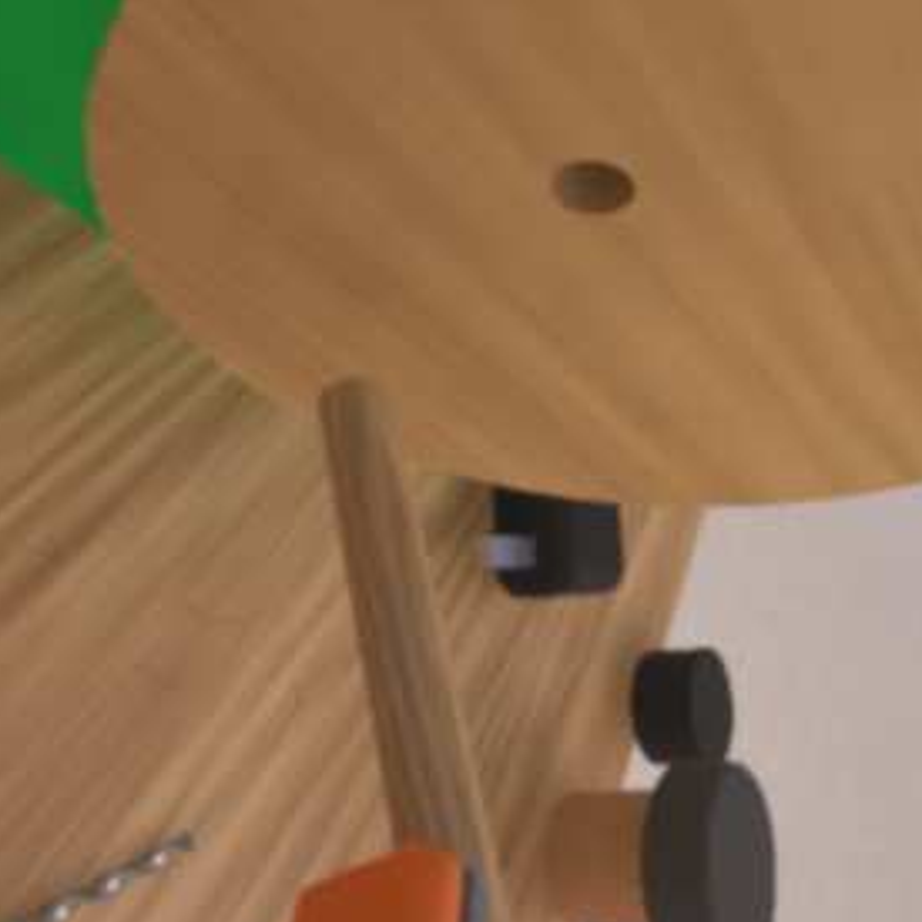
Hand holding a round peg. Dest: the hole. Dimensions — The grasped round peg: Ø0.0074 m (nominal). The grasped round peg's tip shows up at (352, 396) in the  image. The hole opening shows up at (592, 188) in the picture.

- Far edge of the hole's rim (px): (584, 213)
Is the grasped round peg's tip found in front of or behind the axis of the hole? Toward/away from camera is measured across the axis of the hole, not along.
Behind
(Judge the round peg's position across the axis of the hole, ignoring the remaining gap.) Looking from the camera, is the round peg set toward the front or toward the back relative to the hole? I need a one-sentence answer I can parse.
It is set toward the back.
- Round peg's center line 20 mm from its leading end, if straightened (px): (311, 590)
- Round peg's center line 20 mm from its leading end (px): (388, 575)
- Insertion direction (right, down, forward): [0.09, -0.86, 0.50]
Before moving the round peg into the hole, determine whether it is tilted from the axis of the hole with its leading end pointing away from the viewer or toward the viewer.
Away
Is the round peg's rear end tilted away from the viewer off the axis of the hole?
No
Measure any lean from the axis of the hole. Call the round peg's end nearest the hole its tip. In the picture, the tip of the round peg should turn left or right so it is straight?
right
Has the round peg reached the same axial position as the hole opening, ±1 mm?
No
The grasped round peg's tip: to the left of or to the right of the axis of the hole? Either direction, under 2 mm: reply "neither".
Left
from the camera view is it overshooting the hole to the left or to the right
to the left
